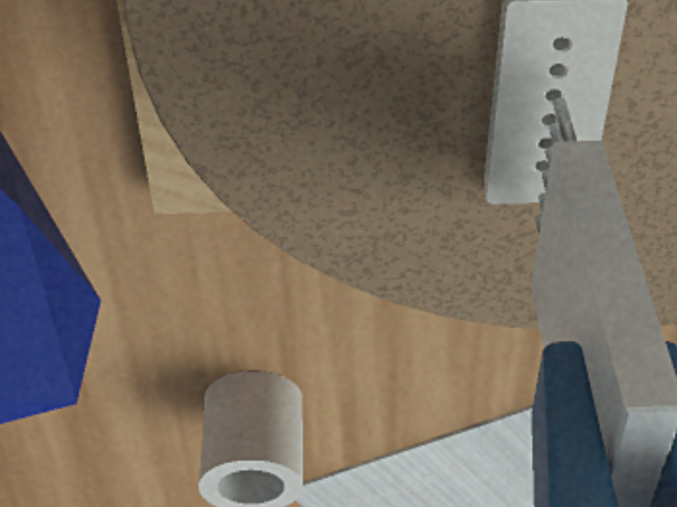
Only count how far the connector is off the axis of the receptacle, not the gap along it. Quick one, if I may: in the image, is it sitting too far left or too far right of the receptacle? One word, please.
left
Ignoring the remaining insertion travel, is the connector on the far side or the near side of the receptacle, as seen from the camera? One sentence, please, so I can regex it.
It is on the far side.
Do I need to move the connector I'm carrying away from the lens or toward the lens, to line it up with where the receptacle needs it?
I need to move it toward the lens.
